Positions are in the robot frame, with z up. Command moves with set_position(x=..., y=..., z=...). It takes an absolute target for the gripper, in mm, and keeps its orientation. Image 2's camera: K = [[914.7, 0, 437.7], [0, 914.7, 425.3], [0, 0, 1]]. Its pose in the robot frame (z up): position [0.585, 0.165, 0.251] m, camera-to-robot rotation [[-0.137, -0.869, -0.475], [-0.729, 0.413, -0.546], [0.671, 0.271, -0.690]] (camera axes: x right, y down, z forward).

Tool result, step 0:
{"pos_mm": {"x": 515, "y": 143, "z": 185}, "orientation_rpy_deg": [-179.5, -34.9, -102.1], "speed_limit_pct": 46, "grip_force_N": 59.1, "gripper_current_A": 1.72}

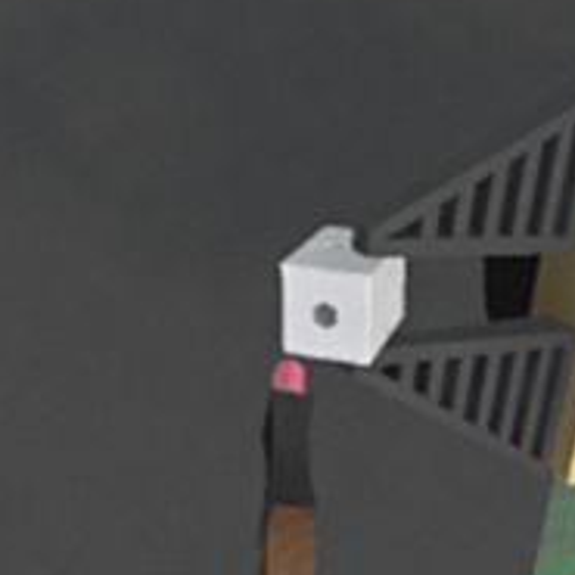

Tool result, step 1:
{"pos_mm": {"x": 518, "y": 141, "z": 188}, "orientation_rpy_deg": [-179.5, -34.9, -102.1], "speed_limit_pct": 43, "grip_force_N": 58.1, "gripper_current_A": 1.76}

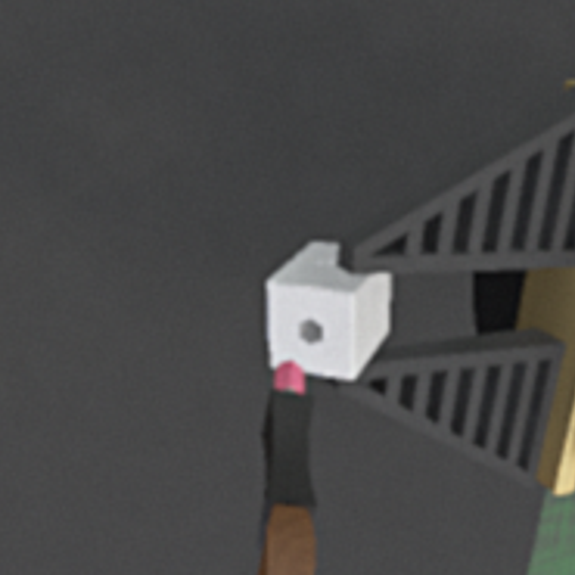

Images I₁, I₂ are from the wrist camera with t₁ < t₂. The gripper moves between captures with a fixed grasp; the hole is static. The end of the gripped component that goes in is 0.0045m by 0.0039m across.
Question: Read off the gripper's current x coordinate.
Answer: 518 mm
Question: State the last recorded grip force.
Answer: 58.1 N
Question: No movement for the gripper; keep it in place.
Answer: set_position(x=518, y=141, z=188)
